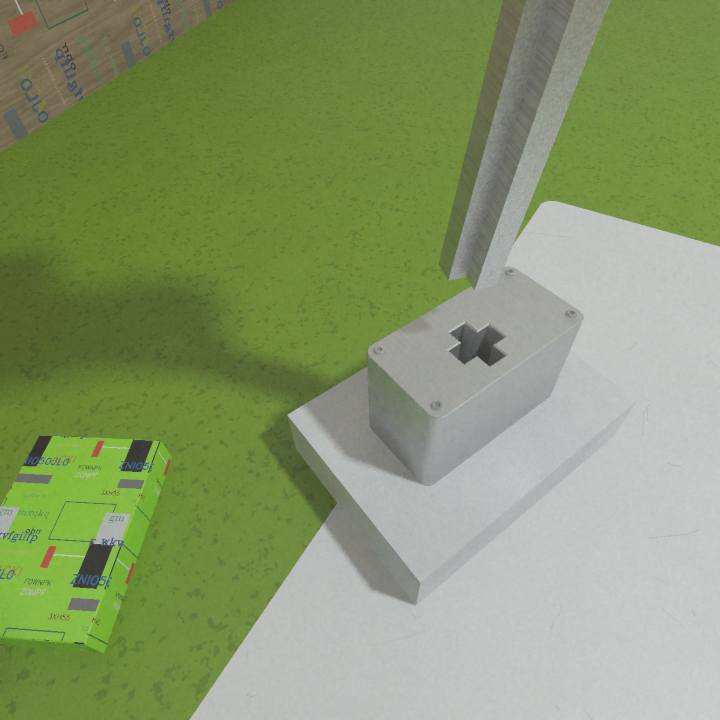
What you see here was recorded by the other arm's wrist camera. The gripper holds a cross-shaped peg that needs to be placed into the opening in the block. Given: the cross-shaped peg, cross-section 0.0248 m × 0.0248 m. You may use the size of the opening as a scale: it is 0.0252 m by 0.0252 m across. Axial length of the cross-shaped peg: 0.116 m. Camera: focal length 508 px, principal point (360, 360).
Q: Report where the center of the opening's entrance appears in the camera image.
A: (477, 343)
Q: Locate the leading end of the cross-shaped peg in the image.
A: (470, 266)
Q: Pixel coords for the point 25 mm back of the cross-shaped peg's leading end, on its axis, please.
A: (486, 218)
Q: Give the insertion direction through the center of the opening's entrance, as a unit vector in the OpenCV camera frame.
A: [0.04, 0.64, 0.77]
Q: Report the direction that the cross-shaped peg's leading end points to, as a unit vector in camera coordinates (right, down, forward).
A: [-0.04, 0.55, 0.83]
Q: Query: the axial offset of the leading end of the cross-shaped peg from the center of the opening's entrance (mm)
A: 36.0 mm
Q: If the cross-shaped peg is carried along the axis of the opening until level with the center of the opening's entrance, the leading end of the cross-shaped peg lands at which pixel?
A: (460, 328)
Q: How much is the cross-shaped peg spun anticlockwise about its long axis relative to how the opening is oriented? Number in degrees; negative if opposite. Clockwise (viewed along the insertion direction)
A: -18
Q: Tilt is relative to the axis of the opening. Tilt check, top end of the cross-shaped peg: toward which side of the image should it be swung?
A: Left
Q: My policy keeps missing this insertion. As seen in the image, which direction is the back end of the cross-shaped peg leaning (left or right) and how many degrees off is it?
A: Right, 6 degrees
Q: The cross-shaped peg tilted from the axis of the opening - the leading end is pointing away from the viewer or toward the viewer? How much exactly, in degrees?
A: away, 5°
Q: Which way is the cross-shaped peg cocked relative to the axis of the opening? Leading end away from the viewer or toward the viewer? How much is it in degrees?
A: away, 5°
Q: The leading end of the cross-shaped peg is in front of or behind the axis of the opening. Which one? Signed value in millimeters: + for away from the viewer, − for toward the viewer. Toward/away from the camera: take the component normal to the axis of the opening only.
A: 7.3
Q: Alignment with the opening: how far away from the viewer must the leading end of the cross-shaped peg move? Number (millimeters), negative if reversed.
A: -7.3
